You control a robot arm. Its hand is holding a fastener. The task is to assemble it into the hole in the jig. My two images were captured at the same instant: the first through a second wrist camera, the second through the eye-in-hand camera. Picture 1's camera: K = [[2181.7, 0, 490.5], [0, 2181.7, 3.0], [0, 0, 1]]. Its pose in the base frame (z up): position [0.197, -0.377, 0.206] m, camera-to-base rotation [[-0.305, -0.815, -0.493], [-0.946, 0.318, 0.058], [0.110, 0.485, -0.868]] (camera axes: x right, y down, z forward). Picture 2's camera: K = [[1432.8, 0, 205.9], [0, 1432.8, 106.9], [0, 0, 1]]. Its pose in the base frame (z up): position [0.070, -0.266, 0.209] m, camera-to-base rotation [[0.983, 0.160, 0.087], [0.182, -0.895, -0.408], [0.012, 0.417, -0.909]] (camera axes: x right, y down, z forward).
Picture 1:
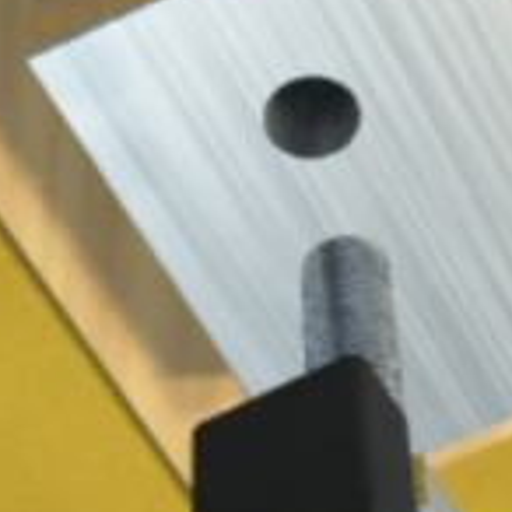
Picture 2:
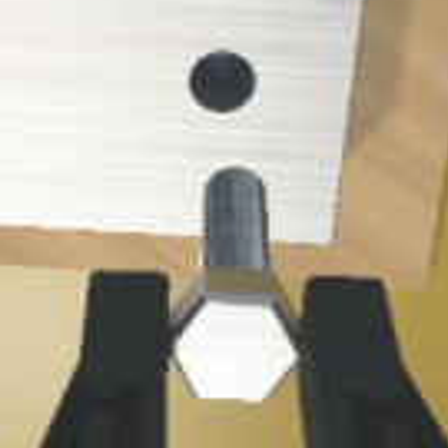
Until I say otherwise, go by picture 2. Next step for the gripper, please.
Shift the fastener 0.8 mm left and 2.8 mm toward the camera. Then push it straight in.
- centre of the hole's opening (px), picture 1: (312, 117)
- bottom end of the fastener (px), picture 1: (346, 269)
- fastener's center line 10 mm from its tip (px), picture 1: (352, 345)
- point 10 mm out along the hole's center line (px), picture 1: (316, 175)
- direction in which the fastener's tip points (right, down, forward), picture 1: [-0.10, -0.52, 0.85]
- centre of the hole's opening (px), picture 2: (222, 82)
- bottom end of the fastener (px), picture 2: (235, 193)
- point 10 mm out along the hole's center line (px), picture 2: (224, 112)
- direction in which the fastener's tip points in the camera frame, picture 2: [0.02, -0.40, 0.92]
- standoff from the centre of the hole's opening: 27.9 mm
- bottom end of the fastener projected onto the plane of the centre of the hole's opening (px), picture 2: (228, 99)
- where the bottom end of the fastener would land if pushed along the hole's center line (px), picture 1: (331, 98)
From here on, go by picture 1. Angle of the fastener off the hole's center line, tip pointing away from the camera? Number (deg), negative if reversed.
-2
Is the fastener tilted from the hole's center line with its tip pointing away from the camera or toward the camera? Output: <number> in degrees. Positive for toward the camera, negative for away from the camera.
2
